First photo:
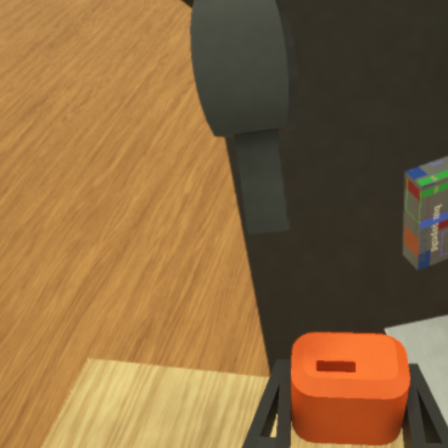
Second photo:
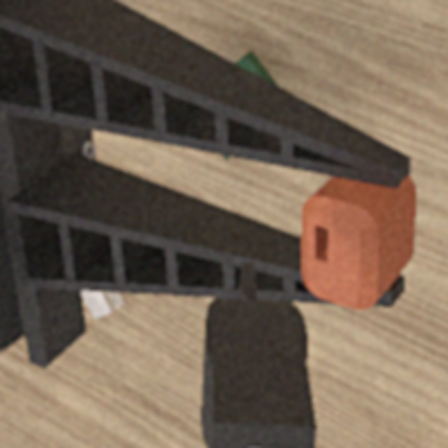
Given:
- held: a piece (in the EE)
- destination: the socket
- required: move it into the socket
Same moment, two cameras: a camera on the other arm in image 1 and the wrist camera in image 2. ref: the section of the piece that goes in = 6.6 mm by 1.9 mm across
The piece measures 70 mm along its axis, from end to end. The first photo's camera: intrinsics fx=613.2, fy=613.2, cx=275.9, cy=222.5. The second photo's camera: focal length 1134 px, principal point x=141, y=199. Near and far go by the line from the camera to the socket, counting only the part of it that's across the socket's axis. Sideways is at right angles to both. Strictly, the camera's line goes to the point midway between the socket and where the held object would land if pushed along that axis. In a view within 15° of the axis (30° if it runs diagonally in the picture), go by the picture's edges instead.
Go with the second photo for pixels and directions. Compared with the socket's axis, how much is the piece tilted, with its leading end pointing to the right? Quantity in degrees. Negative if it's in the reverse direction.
-21
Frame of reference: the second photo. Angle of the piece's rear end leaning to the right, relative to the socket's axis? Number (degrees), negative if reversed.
21
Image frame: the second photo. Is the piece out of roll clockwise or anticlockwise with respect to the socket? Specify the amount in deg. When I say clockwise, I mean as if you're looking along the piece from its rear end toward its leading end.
3 degrees clockwise
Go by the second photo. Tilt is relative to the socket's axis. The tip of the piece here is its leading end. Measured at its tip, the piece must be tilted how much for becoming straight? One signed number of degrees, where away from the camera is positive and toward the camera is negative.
-27°
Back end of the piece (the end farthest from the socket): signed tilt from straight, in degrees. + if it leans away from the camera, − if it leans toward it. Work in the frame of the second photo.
-27°
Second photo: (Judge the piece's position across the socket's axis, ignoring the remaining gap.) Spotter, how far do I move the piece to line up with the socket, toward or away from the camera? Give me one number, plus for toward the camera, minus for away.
-11.2 mm
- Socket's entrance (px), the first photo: x=335, y=365
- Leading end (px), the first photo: x=269, y=231
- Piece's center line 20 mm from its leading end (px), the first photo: x=252, y=104
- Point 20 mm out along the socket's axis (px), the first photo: x=340, y=289
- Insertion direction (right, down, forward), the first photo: [0.02, 0.77, 0.64]
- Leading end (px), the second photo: x=246, y=281
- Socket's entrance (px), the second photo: x=320, y=244
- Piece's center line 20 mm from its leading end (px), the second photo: x=251, y=350
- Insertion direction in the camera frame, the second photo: [0.58, -0.46, 0.67]
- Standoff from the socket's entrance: 29.4 mm
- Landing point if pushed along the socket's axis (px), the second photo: x=337, y=191
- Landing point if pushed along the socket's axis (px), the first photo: x=274, y=350
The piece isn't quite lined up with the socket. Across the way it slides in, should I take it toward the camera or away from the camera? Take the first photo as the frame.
toward
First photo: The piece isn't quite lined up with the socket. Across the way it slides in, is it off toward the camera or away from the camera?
away
